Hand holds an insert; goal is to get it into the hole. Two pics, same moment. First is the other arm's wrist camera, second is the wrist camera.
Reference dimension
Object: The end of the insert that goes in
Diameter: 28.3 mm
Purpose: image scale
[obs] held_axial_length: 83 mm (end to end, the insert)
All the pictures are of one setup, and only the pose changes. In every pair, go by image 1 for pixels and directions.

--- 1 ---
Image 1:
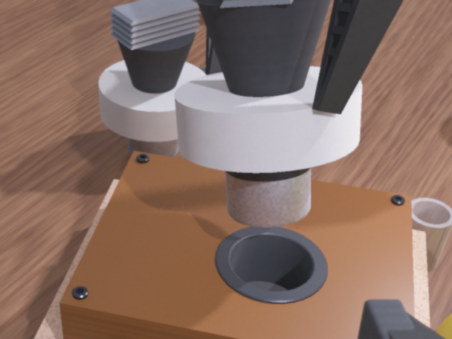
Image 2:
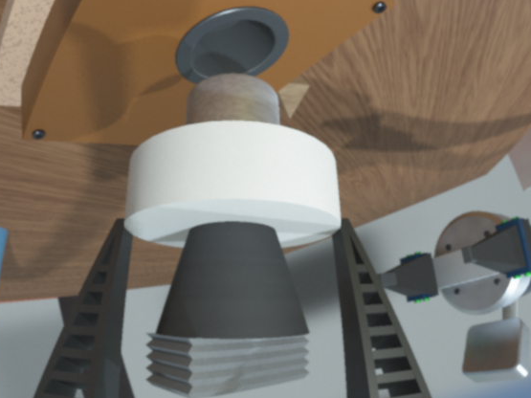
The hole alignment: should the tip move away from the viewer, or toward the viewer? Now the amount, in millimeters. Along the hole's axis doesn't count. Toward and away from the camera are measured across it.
5 mm toward
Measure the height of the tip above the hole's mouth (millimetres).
19

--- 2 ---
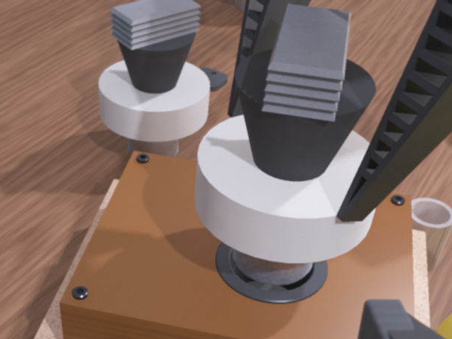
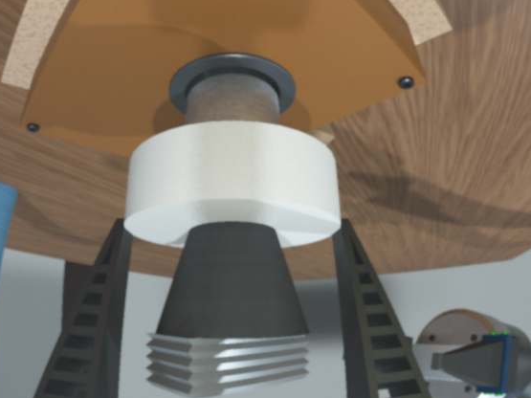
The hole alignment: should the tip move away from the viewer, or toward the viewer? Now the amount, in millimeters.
0 mm
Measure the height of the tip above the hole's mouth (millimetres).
1

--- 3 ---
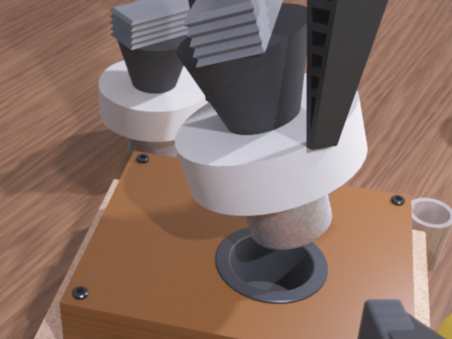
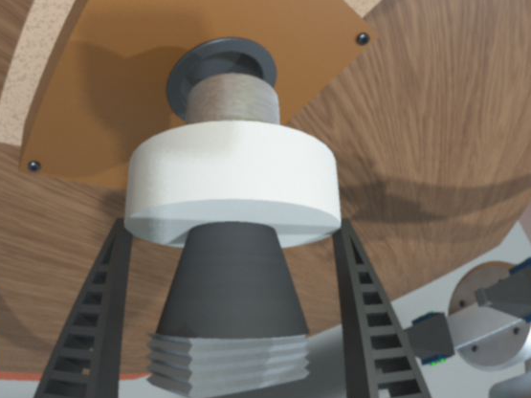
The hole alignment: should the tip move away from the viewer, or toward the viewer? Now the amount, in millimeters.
4 mm toward
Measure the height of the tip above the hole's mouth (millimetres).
14

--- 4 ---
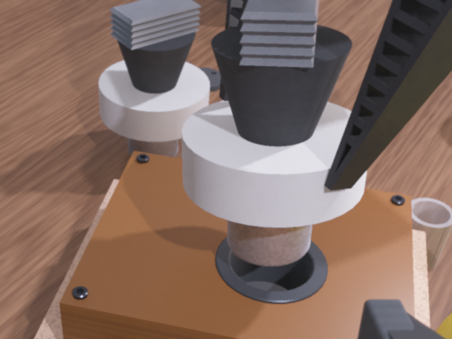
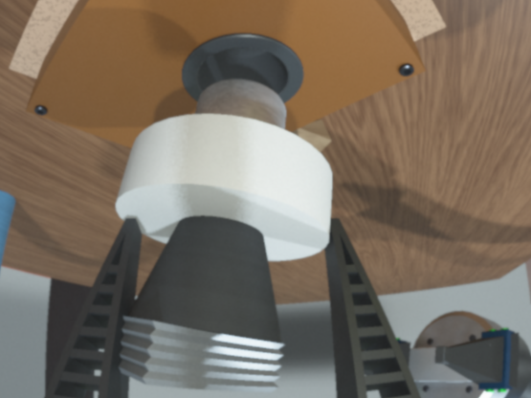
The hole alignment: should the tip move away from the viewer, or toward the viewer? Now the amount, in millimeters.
2 mm away
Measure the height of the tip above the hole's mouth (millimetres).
9
